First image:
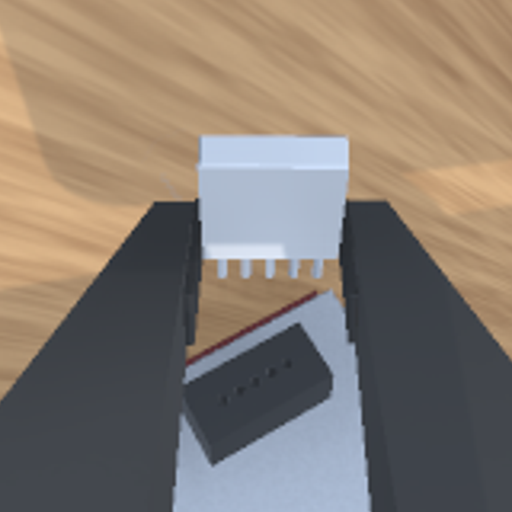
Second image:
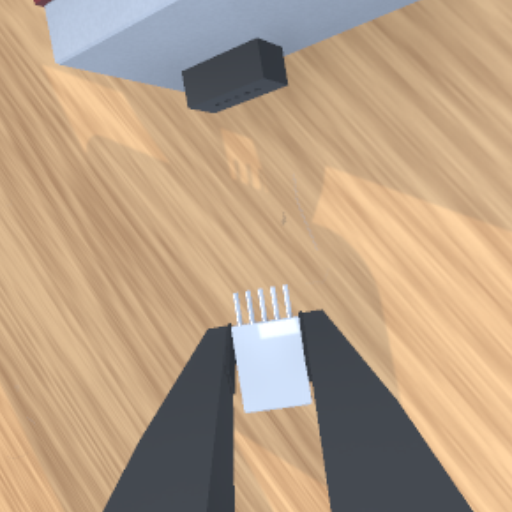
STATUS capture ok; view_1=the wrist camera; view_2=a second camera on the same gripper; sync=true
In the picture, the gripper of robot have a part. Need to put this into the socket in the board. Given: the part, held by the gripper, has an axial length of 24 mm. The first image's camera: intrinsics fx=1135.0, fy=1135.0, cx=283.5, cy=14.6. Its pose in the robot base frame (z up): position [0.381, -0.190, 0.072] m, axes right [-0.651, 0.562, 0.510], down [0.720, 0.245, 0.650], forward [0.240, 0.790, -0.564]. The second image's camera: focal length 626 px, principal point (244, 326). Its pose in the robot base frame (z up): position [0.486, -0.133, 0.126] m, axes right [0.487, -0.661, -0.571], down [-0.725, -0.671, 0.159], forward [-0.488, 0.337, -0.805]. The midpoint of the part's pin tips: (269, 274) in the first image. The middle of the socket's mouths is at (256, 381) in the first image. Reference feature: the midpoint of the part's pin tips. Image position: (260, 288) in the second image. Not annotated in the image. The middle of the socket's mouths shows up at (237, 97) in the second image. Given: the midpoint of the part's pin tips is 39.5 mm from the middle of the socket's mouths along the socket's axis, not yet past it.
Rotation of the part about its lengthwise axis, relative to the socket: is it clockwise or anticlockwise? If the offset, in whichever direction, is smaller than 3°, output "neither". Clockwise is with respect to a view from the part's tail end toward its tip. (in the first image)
clockwise

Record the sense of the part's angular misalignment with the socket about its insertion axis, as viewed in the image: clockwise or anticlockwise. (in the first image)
clockwise

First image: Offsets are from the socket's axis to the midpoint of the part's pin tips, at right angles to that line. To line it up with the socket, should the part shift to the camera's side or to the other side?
the other side

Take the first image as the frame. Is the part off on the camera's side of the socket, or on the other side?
the camera's side

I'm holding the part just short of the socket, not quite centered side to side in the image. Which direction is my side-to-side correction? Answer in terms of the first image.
Leftward.
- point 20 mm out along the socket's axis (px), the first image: (255, 313)
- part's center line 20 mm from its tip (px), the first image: (272, 175)
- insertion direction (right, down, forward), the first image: [-0.01, 0.66, 0.75]
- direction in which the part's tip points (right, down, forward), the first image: [-0.02, 0.64, 0.77]
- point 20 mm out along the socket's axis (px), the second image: (253, 194)
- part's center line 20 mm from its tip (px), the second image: (275, 386)
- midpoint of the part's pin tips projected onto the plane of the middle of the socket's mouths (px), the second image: (226, 91)
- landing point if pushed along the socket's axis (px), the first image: (268, 419)

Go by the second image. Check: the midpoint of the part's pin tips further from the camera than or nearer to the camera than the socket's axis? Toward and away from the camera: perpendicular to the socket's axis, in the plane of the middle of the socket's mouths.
nearer

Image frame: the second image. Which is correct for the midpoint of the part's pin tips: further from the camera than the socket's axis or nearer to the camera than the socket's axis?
nearer
